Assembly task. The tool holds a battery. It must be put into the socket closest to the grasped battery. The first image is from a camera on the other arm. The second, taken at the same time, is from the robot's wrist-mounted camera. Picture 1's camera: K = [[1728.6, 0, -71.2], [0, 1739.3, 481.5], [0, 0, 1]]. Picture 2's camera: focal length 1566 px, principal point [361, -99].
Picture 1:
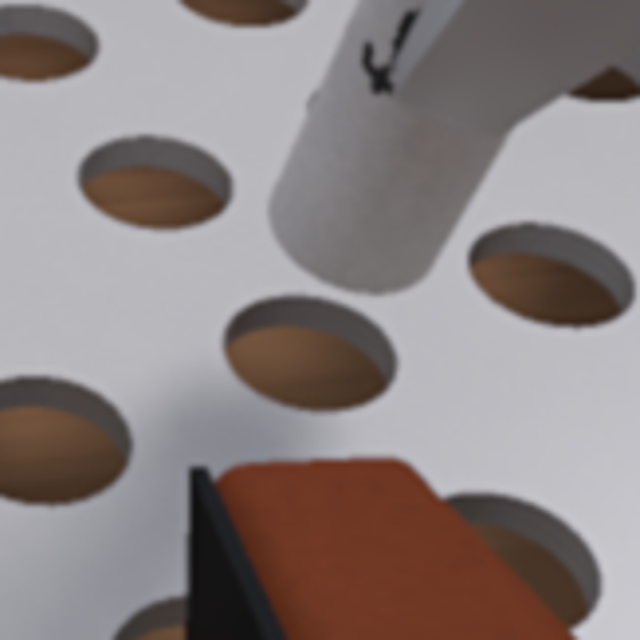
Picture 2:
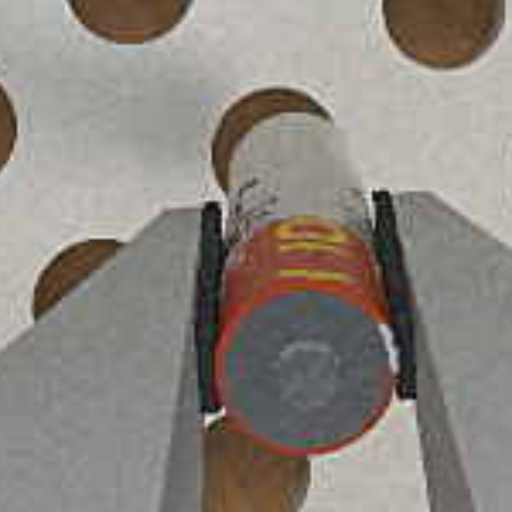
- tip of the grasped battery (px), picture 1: [351, 230]
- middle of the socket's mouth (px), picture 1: [309, 351]
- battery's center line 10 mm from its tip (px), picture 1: [396, 141]
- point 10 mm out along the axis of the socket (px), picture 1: [332, 260]
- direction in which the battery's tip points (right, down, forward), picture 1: [-0.15, 0.56, 0.82]
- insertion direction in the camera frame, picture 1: [-0.03, 0.69, 0.72]
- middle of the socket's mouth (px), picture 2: [276, 152]
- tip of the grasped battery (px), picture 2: [295, 175]
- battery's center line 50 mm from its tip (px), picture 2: [307, 370]
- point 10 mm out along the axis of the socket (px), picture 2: [287, 163]
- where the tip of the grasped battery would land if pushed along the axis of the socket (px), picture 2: [279, 160]
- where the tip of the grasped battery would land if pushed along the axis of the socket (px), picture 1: [320, 350]

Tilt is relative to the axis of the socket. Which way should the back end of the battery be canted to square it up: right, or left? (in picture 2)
It should be canted right.

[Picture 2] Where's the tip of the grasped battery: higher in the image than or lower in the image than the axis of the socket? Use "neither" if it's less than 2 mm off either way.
neither

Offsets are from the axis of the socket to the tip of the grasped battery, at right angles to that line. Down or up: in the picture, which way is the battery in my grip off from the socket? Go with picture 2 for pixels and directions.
down

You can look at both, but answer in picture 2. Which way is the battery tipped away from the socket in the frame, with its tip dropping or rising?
rising

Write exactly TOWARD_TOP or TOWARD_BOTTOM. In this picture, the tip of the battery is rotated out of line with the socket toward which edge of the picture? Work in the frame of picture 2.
TOWARD_TOP
